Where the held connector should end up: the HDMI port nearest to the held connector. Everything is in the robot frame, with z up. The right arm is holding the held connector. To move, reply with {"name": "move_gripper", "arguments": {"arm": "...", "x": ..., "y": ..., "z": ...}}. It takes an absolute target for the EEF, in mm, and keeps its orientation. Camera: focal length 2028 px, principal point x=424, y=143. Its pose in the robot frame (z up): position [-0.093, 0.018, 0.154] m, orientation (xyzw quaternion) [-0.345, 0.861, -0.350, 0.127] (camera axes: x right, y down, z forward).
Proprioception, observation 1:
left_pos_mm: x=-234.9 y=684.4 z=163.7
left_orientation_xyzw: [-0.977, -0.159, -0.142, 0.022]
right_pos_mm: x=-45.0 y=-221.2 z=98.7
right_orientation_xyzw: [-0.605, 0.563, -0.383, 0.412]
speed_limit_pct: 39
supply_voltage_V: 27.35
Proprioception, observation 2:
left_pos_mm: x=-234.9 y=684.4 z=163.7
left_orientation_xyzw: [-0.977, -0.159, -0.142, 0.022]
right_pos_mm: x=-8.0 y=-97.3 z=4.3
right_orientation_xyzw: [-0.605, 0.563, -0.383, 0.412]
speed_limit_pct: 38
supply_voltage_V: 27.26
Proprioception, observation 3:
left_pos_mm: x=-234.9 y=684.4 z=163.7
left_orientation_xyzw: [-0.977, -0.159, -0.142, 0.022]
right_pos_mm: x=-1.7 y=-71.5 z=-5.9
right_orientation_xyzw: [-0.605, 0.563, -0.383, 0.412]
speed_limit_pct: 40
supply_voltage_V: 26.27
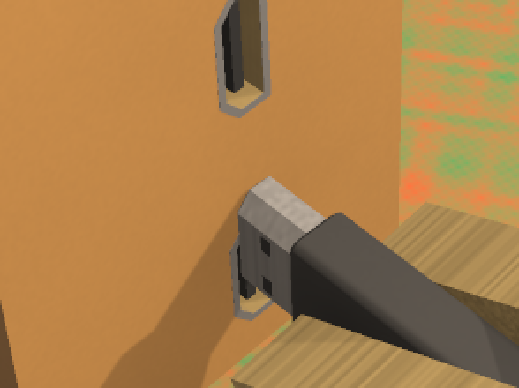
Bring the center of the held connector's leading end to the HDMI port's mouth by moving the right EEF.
{"name": "move_gripper", "arguments": {"arm": "right", "x": -1.4, "y": -71.6, "z": -11.7}}

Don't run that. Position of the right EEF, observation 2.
x=-8.0 y=-97.3 z=4.3
